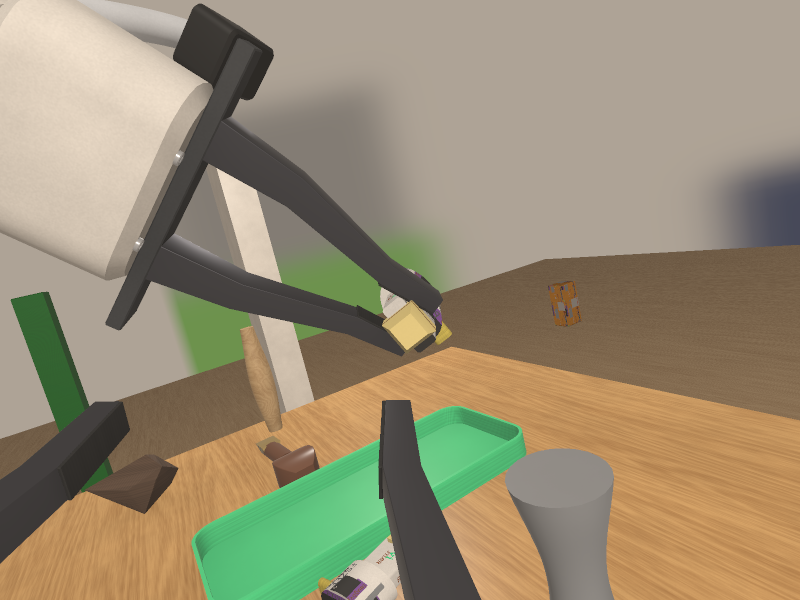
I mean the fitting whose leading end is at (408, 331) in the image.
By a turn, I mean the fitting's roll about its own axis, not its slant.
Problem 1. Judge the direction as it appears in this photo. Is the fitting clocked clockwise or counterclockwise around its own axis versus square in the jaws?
clockwise
